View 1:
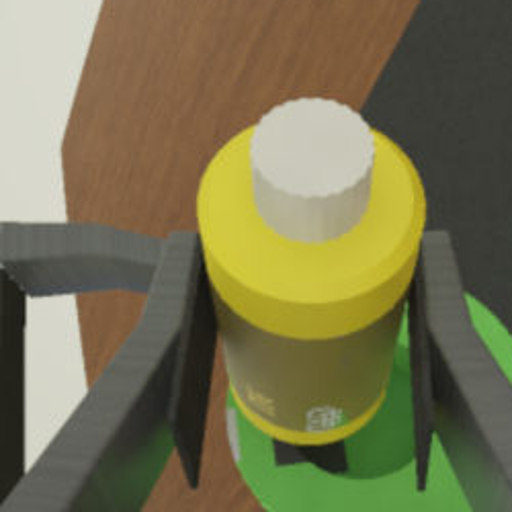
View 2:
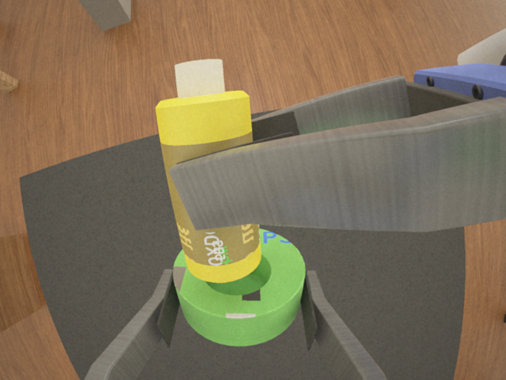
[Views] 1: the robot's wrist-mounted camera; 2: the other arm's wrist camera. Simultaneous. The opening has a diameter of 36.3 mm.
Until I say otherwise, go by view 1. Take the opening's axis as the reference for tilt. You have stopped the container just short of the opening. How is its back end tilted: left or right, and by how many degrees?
Right, 4°

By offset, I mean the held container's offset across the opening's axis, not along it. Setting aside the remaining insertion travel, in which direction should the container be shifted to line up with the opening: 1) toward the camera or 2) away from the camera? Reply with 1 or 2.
1

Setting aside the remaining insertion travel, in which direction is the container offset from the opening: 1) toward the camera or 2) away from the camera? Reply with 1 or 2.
2

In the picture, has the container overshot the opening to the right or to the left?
It has overshot to the left.

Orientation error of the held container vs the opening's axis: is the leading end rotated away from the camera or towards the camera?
towards
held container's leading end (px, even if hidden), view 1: (308, 374)
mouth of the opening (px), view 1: (361, 405)
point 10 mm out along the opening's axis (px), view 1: (361, 394)
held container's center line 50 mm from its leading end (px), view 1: (310, 266)
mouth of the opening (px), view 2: (236, 269)
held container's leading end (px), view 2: (224, 260)
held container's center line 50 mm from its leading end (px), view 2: (208, 153)
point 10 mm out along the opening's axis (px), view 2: (236, 255)
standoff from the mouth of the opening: 16 mm
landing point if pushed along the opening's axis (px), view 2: (226, 284)
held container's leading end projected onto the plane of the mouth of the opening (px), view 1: (312, 393)
